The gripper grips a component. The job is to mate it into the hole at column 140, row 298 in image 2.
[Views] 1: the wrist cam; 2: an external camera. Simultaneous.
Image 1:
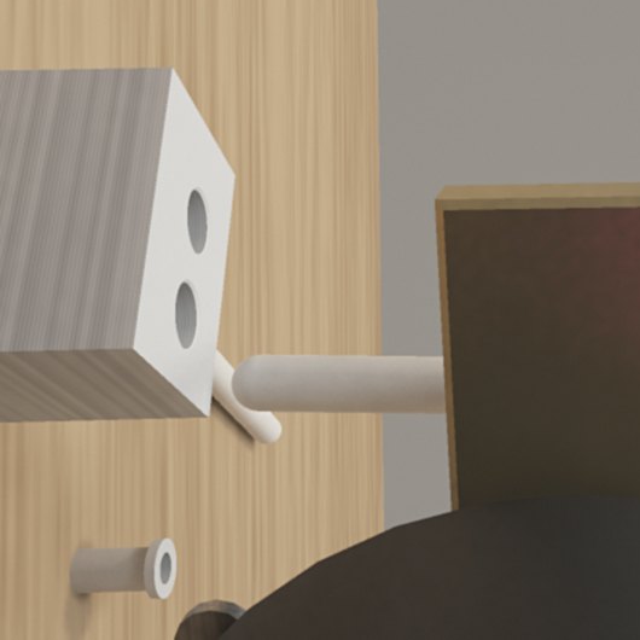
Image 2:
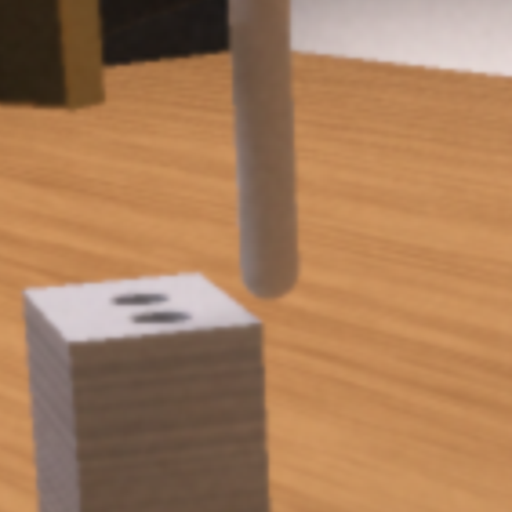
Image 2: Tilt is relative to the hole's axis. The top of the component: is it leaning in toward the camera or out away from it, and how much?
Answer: In toward the camera, 2.6 degrees

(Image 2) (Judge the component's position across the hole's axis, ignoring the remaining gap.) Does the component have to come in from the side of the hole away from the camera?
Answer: No

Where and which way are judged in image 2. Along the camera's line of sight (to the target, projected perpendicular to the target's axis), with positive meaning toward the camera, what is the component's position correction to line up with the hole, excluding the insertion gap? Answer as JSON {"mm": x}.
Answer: {"mm": -15.2}

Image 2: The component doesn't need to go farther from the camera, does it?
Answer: Yes, it does.

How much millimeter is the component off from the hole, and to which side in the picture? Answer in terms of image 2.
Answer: 19.8 mm to the right

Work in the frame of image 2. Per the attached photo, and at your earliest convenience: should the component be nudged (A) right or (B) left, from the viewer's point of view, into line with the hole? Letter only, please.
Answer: B
